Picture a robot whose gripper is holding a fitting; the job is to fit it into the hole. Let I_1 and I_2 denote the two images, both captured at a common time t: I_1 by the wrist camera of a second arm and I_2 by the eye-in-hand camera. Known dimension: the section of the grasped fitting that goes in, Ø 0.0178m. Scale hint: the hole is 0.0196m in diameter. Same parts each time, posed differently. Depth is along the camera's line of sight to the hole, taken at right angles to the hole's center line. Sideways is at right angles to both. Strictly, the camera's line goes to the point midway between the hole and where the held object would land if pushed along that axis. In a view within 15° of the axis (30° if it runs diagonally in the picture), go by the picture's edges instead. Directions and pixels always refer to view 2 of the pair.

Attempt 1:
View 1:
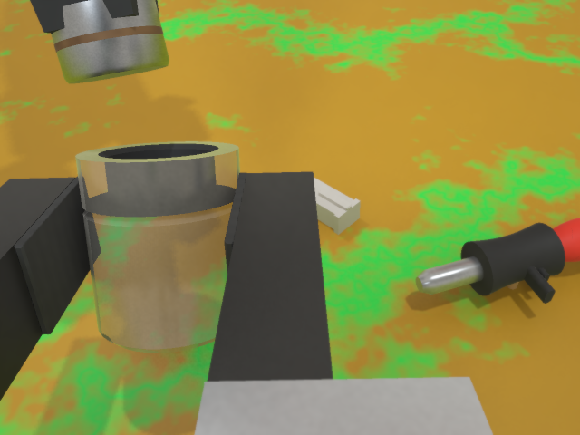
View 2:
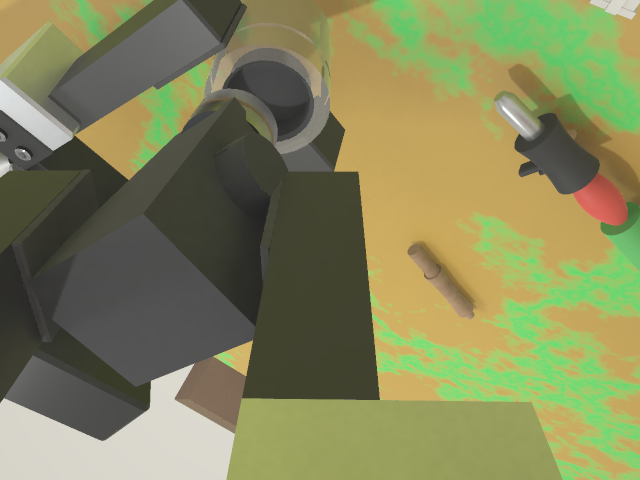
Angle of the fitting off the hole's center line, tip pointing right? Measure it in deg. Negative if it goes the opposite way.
8
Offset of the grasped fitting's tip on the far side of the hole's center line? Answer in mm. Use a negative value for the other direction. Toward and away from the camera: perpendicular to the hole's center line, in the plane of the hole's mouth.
-1
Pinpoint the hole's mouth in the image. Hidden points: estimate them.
[267, 103]
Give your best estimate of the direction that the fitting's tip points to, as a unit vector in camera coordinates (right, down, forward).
[0.13, -0.62, 0.78]
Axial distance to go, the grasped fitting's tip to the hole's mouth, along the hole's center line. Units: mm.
14 mm

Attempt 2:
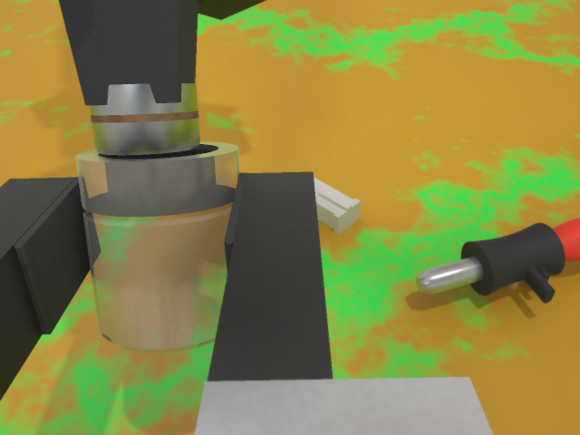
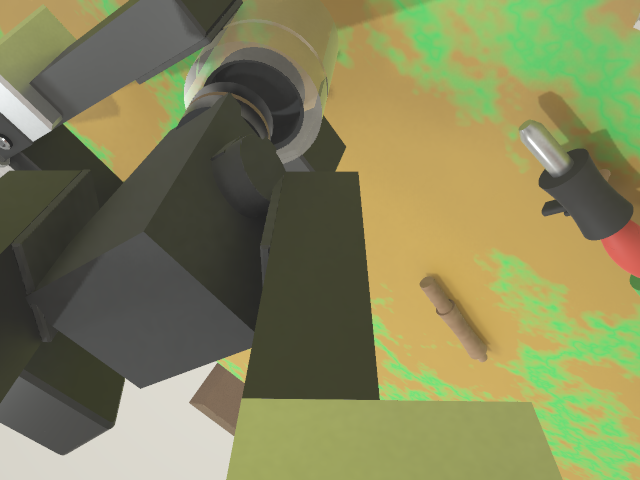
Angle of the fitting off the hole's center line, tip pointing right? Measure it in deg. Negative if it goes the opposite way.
0
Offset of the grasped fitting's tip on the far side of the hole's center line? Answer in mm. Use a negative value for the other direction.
4
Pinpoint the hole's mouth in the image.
[252, 109]
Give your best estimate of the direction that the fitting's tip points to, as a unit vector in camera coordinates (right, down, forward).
[0.11, -0.67, 0.74]
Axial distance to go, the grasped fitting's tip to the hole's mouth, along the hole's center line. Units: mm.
1 mm

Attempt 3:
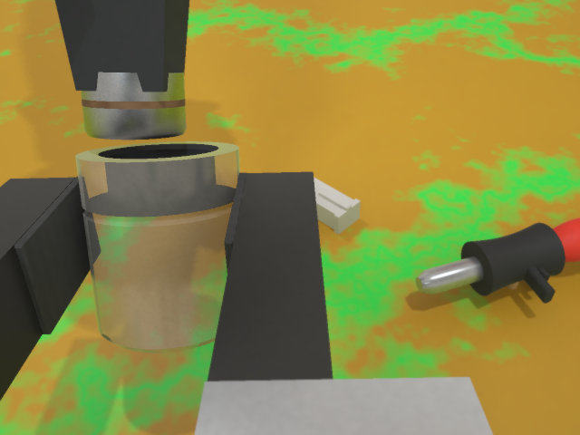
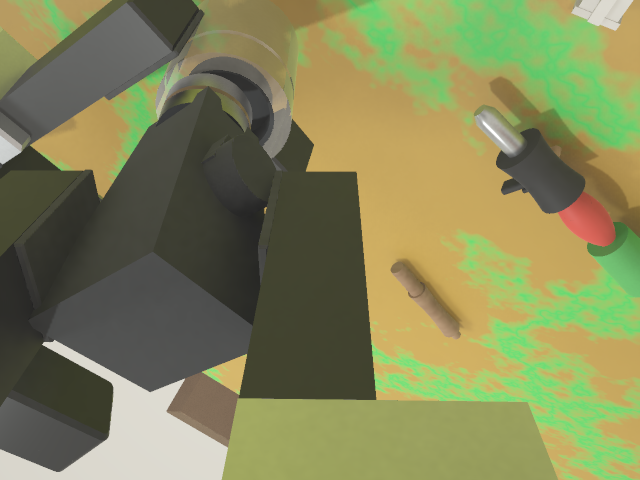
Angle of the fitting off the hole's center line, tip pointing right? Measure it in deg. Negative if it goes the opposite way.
-1
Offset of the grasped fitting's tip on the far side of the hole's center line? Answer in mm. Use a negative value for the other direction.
-3
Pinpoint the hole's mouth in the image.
[224, 116]
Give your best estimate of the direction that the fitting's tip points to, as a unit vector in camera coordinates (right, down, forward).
[0.02, -0.73, 0.69]
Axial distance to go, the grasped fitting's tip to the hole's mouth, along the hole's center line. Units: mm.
3 mm

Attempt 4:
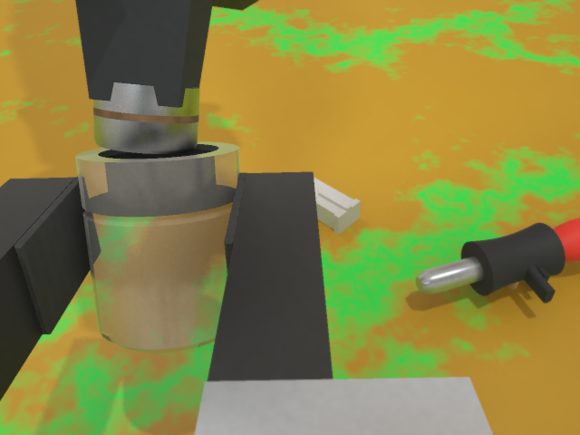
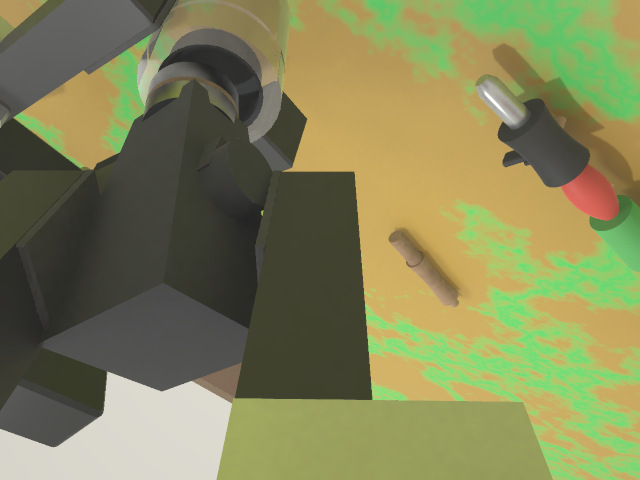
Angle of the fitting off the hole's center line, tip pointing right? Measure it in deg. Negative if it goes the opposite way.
-5
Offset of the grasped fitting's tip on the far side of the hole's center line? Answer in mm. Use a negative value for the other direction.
1
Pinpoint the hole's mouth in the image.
[210, 93]
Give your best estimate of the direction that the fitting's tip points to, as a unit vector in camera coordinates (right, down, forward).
[-0.04, -0.81, 0.59]
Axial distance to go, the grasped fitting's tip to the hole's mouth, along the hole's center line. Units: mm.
1 mm

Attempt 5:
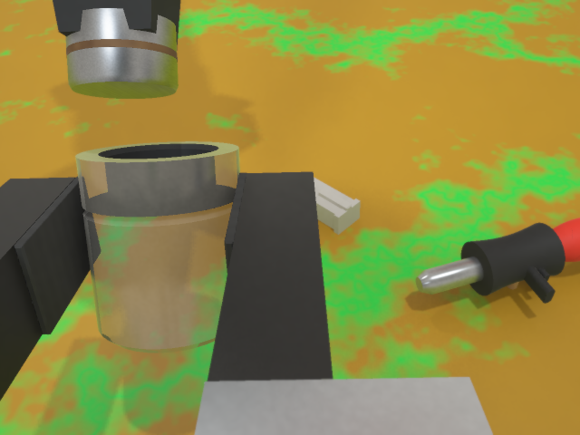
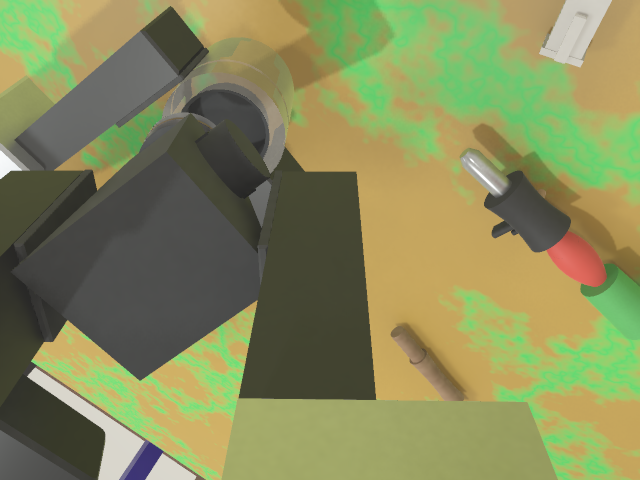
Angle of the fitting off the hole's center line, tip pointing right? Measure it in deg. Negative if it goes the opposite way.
-4
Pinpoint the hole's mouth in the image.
[223, 134]
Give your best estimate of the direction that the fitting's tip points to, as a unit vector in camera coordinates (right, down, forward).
[-0.12, -0.44, 0.89]
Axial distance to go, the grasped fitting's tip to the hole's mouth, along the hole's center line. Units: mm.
11 mm
